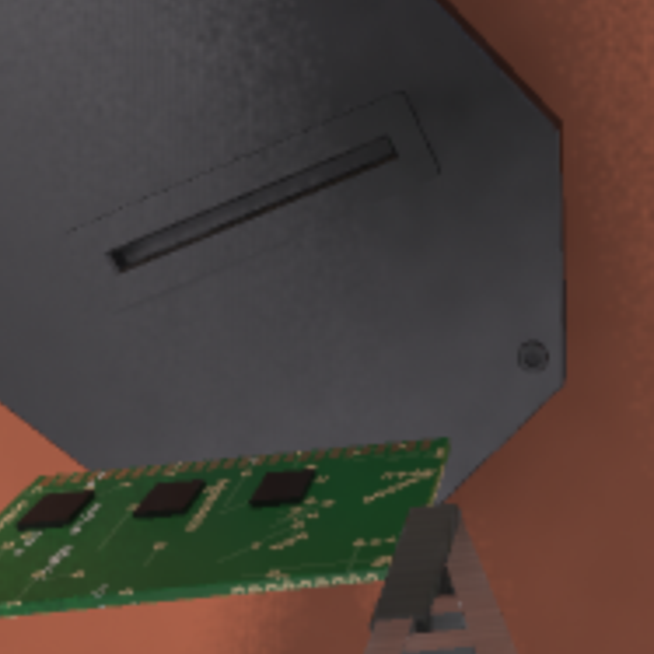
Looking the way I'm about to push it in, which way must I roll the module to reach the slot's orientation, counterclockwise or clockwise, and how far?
Counterclockwise, 16°.

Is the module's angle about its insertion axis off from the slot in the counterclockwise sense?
No.

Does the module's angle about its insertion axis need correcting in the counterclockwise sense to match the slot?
Yes.

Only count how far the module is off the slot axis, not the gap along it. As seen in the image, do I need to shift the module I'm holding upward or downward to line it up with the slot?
upward

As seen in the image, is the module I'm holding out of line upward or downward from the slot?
downward

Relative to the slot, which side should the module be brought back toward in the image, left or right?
Left
